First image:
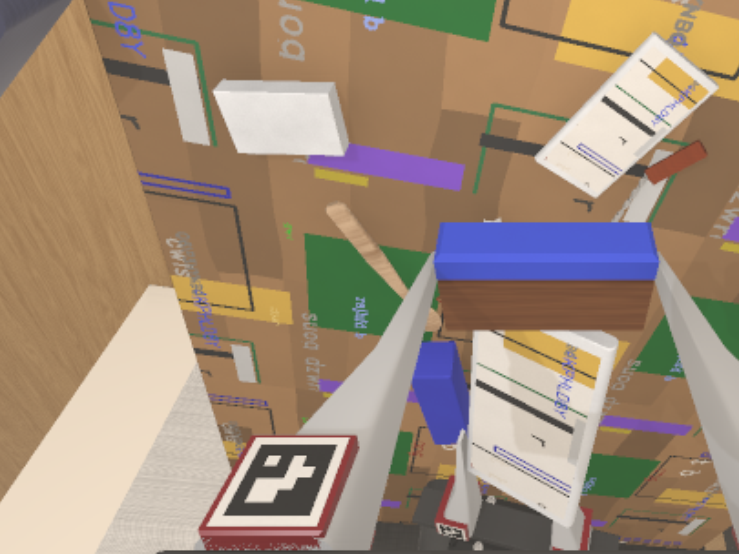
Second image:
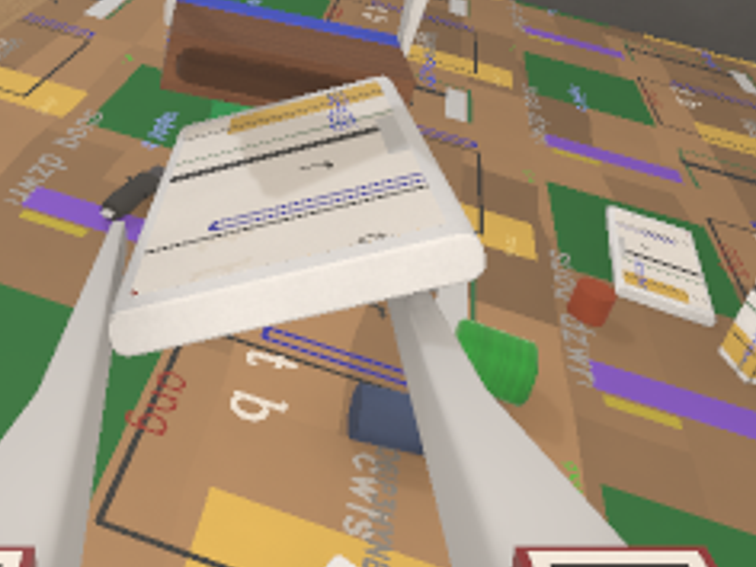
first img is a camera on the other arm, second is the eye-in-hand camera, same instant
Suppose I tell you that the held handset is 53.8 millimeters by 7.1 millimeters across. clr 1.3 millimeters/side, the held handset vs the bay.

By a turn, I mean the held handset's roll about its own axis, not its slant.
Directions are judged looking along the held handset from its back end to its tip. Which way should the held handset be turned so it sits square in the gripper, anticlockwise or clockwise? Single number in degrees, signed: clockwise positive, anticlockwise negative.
15

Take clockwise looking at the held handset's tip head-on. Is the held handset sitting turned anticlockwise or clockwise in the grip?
clockwise

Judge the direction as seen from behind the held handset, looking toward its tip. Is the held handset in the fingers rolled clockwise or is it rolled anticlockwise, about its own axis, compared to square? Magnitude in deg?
15° anticlockwise

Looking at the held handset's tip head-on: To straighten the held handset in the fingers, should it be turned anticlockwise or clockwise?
anticlockwise
